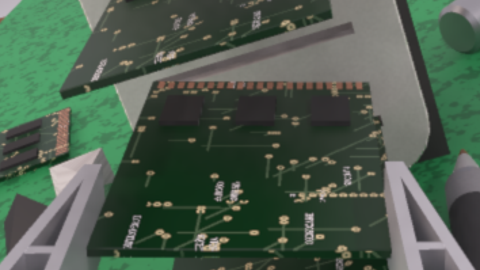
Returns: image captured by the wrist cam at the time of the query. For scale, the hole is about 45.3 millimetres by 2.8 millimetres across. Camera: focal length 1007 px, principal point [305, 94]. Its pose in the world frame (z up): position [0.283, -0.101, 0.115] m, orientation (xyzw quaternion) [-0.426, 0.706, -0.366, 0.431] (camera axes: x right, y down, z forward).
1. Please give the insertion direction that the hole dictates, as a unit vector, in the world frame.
[0.97, -0.26, 0.00]
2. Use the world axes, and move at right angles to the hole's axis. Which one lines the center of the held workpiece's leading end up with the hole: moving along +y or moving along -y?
+y
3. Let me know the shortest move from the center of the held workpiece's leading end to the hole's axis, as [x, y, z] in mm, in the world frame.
[0.4, 1.6, 1.6]
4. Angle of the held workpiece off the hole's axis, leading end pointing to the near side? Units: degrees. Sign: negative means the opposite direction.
1
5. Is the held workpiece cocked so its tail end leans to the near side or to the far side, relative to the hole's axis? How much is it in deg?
Far side, 1°
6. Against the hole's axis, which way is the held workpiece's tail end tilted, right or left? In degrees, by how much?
Left, 1°
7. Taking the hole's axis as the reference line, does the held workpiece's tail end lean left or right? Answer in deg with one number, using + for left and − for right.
1
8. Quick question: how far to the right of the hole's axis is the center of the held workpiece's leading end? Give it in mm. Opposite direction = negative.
2.2
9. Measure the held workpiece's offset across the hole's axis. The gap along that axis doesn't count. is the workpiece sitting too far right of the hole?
yes
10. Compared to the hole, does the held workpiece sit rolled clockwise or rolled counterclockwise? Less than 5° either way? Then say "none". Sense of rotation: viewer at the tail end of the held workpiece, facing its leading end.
Clockwise
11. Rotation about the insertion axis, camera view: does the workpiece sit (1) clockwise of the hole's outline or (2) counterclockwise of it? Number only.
1
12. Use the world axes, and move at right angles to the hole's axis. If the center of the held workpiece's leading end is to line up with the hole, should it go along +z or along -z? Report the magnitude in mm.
+z, 1.6 mm
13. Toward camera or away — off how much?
0.9 mm away from the camera.
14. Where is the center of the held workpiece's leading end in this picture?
[261, 84]
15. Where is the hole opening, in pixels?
[253, 57]
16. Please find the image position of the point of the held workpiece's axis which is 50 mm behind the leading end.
[245, 202]
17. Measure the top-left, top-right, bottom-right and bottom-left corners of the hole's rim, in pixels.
[152, 81], [351, 21], [355, 33], [156, 92]
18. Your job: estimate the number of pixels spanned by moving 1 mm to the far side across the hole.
4.3
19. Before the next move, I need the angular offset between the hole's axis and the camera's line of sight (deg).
20°
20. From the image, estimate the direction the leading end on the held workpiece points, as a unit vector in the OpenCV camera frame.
[0.01, -0.38, 0.92]
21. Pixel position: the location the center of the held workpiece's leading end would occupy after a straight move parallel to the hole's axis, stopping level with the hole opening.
[262, 61]
